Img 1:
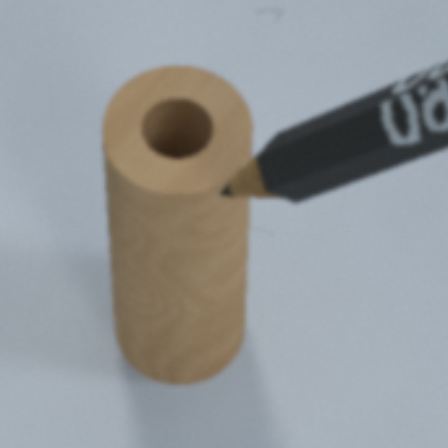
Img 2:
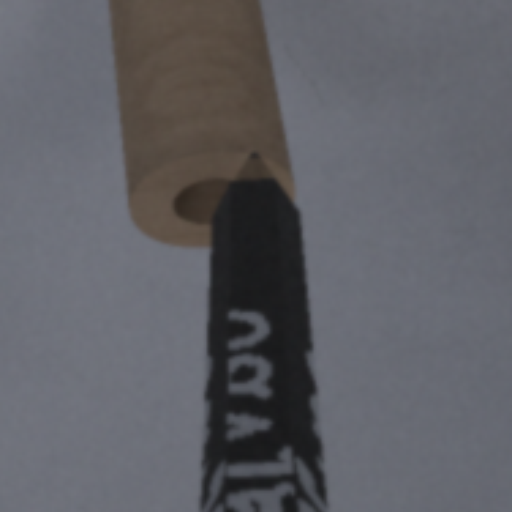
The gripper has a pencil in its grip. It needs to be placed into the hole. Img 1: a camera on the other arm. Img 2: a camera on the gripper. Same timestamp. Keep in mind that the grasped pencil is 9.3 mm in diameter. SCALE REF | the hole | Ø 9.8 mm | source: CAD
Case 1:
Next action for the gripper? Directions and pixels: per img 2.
Swing the pencil's rear end 4° right and 33° to the far side, pivoting on its leading end. Move the pencil 5.7 mm left and 11.5 mm to the far side. Then slide it straight in.
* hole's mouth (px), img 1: (177, 128)
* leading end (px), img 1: (223, 193)
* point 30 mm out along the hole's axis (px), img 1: (175, 1)
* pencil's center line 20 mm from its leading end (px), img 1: (302, 162)
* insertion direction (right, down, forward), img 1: [0.04, 0.55, 0.83]
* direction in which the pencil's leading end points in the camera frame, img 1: [-0.44, 0.25, 0.86]
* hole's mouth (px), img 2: (212, 201)
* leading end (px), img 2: (254, 155)
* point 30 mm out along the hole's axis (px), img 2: (245, 433)
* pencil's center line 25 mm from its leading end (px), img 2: (256, 252)
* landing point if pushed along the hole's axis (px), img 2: (251, 139)
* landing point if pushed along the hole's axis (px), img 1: (223, 201)
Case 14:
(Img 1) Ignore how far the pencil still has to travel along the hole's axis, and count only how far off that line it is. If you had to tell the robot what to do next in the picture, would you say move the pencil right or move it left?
I'd say move it left.
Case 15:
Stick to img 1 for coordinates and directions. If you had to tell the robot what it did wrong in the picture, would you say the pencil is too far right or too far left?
I'd say it's too far right.
